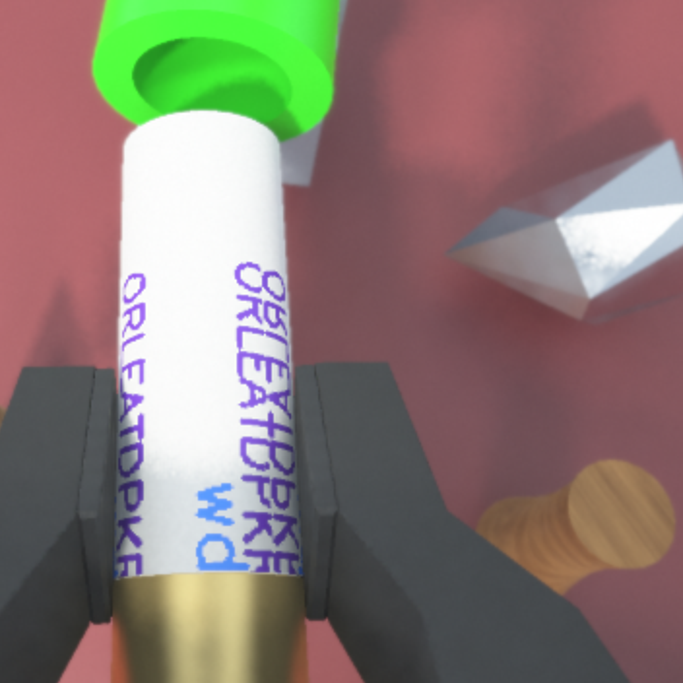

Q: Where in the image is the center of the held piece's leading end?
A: (201, 149)
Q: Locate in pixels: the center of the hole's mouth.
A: (211, 86)
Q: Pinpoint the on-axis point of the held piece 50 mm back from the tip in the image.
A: (207, 538)
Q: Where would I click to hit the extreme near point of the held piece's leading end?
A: (207, 108)
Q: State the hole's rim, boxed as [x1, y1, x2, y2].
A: [132, 37, 292, 129]
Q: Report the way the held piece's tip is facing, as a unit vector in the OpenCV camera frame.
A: [-0.01, -0.91, 0.42]
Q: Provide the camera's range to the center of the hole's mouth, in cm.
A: 13.1 cm
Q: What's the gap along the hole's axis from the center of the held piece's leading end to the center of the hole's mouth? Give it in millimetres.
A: 9.8 mm
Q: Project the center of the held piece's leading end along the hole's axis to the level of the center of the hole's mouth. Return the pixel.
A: (210, 89)
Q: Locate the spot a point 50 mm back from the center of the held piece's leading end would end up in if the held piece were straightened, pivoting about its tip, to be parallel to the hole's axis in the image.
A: (144, 534)
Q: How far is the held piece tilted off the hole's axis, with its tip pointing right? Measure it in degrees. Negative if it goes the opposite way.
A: -8
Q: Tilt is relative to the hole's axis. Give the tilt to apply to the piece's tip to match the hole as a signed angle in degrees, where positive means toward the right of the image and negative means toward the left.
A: +8°
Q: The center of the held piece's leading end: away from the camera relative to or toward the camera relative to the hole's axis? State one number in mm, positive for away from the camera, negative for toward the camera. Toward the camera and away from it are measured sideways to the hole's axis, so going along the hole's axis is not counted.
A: 0.7
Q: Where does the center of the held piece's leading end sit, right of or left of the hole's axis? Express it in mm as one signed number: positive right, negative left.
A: -0.1
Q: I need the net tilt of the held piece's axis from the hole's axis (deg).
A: 8°
